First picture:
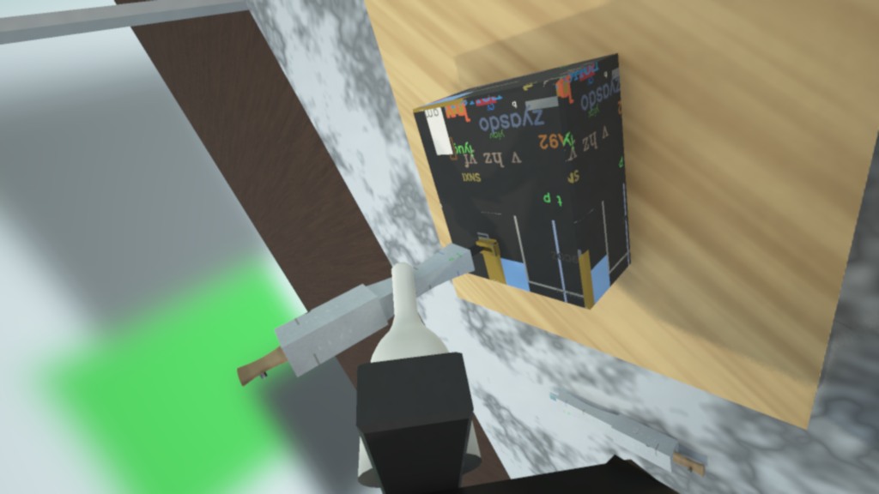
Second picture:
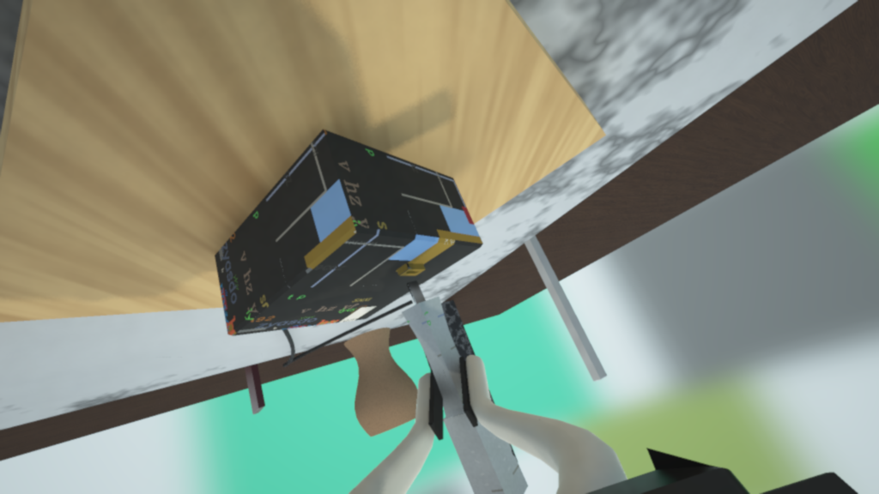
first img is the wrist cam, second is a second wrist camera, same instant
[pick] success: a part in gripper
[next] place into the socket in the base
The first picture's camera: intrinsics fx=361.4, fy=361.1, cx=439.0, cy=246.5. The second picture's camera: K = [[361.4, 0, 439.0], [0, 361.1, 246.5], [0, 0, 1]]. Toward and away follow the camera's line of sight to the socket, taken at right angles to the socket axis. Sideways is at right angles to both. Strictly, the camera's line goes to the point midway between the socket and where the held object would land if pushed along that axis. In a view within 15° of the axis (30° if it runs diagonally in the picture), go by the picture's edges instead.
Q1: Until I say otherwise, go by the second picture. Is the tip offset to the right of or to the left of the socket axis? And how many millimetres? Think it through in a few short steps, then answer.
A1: Tip at (411, 282), socket at (412, 272)
Gap along the axis ≈ 2.3 mm
Pushed straight in, it lands at (408, 275)
Its miss has a component of 4.5 px to the left
Scale that way ≈ 3.27 px/mm
Offset = 4.5 / 3.27 = 1.4 mm
So: Left, 1.4 mm
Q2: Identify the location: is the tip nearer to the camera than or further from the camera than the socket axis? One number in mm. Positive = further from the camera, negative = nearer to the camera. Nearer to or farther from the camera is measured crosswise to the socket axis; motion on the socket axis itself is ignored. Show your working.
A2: The second picture: tip at (411, 282), socket at (412, 272)
The first picture: tip at (479, 246), socket at (486, 249)
Let g be the gap along the axis, d the offset away from the second picture's camera, and s the offset to the right in the second picture
s ≈ -1.4 mm
In the second picture it looks 2.7 mm out along the axis: 0.95 g + 0.3 d = 2.7
In the first picture it looks -1.9 mm across the axis (down is positive): -0.96 d + 0.29 s = -1.9
Solving: g = 2.4 mm, d = 1.6 mm
So: 1.6
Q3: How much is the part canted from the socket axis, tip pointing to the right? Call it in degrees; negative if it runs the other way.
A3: -4
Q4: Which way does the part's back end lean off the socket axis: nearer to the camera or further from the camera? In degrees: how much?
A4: Further, 8 degrees
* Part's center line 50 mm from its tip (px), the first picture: (340, 322)
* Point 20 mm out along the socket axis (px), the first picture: (444, 280)
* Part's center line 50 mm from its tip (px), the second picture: (481, 443)
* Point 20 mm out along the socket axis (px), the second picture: (435, 334)
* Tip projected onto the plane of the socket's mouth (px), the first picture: (483, 243)
